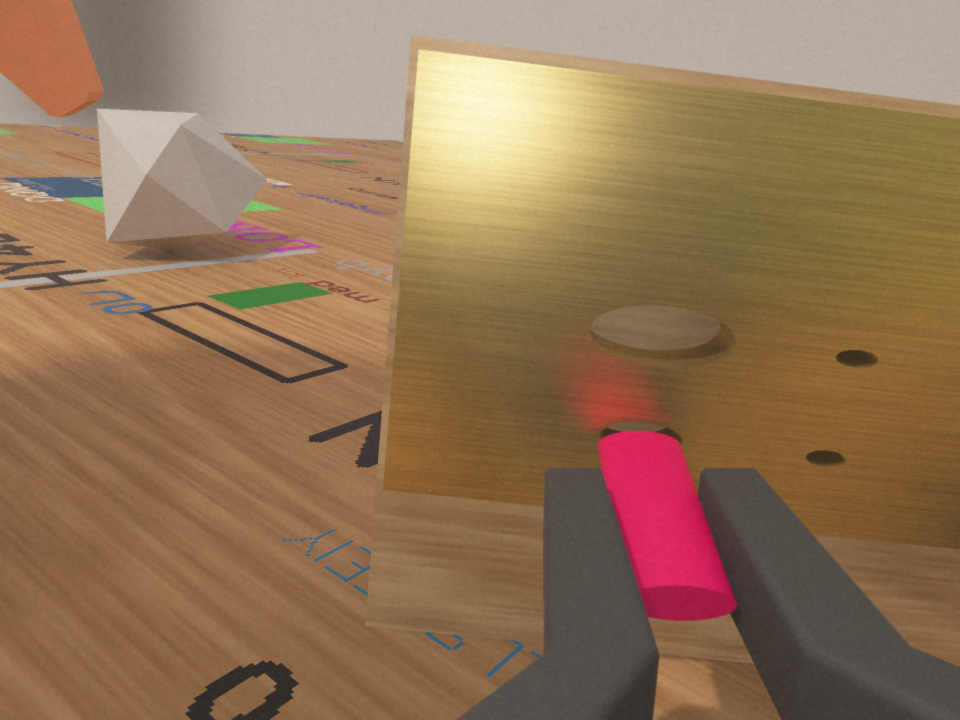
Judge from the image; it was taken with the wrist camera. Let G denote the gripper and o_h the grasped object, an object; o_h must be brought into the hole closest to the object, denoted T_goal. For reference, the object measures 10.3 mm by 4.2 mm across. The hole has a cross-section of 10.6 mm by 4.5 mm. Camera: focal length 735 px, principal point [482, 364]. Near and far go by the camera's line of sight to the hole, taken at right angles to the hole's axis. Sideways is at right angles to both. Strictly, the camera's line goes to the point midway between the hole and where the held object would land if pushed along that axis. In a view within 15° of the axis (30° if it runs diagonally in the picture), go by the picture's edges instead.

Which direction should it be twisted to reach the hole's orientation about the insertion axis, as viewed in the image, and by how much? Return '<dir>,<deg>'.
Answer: clockwise,6.7
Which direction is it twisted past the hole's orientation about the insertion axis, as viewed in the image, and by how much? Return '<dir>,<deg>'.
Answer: counterclockwise,6.7
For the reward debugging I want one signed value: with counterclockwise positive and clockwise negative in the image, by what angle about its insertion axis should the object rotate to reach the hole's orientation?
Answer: -6.7°
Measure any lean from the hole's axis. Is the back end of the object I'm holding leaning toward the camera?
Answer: No.
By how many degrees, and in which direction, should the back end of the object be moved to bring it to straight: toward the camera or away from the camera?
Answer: 2.8°, toward the camera
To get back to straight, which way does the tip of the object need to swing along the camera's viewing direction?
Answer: Away from the camera
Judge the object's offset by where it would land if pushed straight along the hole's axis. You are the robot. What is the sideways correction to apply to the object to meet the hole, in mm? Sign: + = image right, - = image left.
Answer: +1 mm
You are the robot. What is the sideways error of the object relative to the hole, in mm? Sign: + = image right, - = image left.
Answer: -1 mm
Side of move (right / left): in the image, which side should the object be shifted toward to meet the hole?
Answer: Right
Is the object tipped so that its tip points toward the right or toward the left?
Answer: Its tip points toward the right.
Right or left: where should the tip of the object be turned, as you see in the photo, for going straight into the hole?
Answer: left
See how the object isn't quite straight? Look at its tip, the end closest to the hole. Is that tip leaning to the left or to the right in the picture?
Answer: Right
